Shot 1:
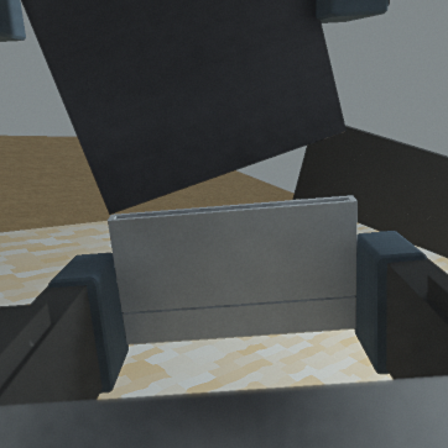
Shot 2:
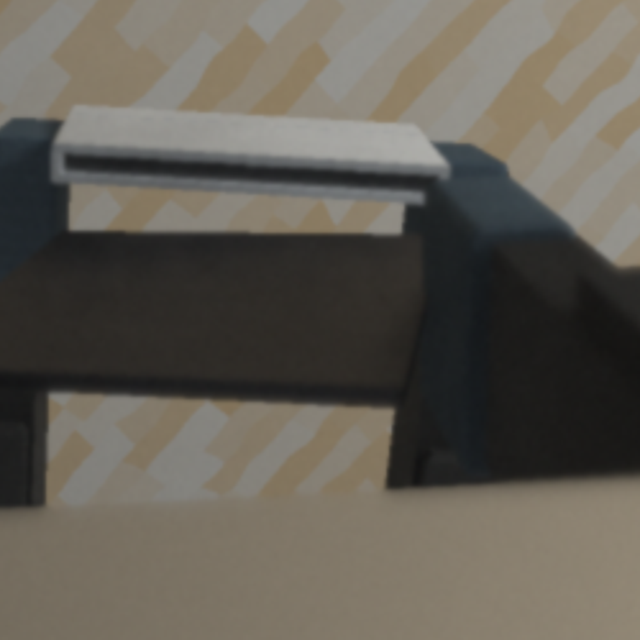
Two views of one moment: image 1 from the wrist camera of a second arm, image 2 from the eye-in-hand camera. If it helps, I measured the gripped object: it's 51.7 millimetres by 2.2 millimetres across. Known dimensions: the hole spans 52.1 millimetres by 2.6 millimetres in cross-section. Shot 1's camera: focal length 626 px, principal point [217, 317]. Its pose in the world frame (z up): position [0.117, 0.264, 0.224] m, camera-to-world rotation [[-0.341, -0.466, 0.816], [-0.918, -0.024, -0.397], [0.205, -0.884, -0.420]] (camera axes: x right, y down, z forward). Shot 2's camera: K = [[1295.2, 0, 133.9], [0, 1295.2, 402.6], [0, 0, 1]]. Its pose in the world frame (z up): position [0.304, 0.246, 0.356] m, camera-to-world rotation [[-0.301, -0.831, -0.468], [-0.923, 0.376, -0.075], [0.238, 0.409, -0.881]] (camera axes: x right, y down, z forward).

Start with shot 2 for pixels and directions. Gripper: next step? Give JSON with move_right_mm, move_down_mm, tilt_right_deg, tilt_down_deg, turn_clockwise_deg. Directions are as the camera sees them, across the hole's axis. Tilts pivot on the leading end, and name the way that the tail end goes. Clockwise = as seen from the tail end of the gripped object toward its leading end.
{"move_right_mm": 0.6, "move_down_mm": -6.8, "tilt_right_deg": 13, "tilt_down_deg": -1, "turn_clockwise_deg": 7}
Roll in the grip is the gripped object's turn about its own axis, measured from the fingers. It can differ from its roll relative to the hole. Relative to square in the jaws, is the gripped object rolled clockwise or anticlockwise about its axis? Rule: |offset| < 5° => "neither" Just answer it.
neither
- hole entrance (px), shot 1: [231, 208]
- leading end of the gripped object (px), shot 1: [226, 172]
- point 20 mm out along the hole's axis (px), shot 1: [224, 115]
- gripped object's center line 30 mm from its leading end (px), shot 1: [178, 21]
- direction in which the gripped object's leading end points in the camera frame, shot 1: [0.31, 0.86, 0.41]
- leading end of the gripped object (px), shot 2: [245, 239]
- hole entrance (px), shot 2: [249, 174]
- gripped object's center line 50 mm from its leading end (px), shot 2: [144, 375]
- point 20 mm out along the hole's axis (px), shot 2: [254, 209]
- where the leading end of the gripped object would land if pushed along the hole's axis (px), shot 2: [243, 222]
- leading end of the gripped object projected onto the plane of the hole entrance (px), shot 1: [230, 215]
